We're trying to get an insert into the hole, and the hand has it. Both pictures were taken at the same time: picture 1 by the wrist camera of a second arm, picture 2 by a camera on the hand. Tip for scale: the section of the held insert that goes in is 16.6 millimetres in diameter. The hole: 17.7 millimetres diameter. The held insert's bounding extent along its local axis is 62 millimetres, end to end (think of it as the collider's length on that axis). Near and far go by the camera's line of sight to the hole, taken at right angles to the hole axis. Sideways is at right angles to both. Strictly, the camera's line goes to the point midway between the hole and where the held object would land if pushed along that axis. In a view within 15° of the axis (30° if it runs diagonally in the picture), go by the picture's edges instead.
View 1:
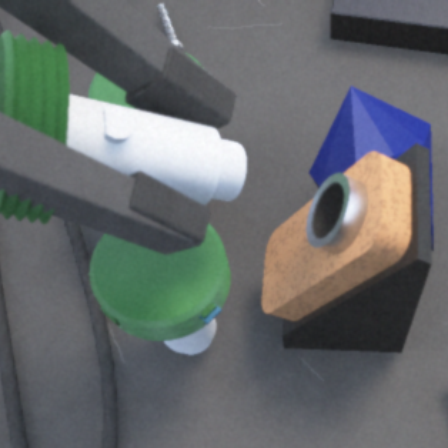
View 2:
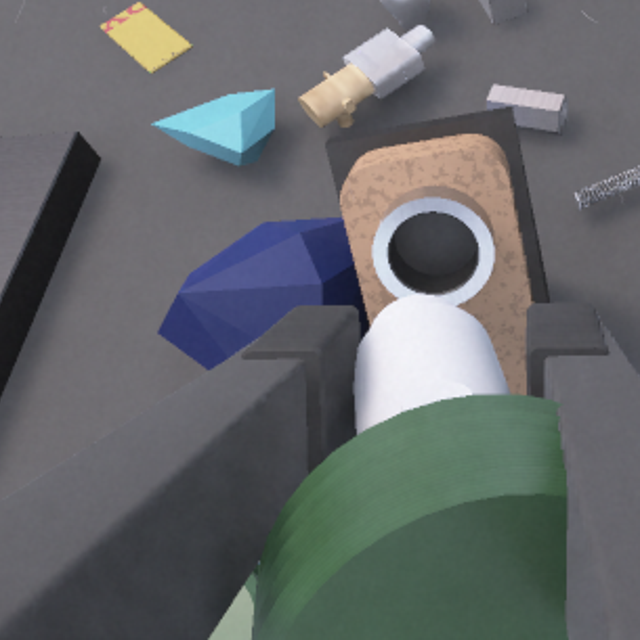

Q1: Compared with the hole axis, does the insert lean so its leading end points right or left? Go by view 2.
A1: Left
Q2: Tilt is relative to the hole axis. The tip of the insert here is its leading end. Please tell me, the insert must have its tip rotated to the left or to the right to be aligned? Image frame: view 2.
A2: To the right.
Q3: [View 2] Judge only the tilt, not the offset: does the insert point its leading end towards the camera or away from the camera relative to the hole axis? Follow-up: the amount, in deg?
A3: 2° away
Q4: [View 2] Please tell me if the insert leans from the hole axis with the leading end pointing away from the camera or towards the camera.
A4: Away
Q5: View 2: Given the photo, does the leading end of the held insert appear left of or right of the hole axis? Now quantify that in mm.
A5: 0.1 mm left
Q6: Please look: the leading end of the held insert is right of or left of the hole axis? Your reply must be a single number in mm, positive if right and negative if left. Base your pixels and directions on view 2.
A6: -0.1
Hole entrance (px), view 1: [327, 210]
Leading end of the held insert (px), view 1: [234, 172]
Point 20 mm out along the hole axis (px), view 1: [271, 188]
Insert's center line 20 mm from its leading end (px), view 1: [167, 159]
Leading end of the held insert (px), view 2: [418, 338]
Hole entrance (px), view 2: [433, 254]
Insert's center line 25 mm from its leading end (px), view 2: [438, 431]
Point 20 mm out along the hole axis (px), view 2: [425, 301]
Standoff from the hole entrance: 32.4 mm
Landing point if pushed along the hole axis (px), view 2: [432, 255]
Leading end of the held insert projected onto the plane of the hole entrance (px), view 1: [327, 210]
